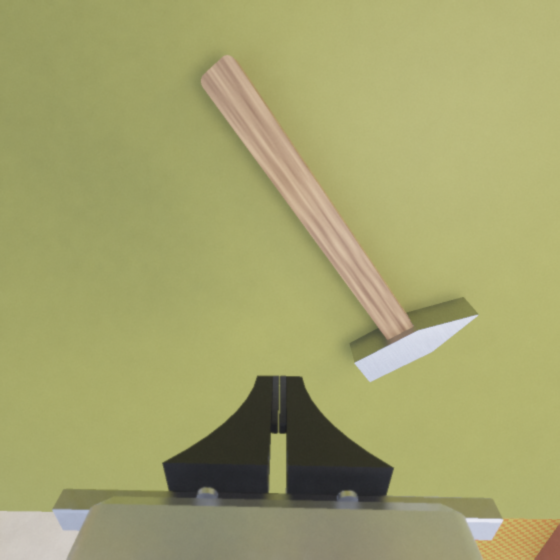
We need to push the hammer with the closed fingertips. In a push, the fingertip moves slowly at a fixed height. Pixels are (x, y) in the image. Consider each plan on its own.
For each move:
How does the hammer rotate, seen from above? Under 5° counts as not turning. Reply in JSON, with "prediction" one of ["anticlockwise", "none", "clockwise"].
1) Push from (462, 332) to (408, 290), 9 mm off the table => {"prediction": "anticlockwise"}
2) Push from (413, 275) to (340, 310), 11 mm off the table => {"prediction": "anticlockwise"}
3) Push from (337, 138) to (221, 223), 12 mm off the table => {"prediction": "anticlockwise"}
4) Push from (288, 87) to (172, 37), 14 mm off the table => {"prediction": "none"}
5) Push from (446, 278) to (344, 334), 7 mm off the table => {"prediction": "anticlockwise"}
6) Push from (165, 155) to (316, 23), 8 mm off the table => {"prediction": "clockwise"}
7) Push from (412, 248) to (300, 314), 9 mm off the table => {"prediction": "anticlockwise"}
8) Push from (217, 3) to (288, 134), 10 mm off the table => {"prediction": "none"}
